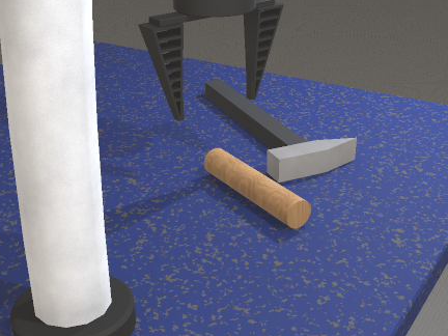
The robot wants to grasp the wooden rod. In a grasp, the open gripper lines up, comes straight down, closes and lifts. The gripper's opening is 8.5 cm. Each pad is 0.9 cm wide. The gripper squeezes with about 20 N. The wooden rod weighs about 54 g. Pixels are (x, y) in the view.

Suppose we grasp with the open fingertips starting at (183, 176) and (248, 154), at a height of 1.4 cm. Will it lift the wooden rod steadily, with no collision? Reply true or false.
true
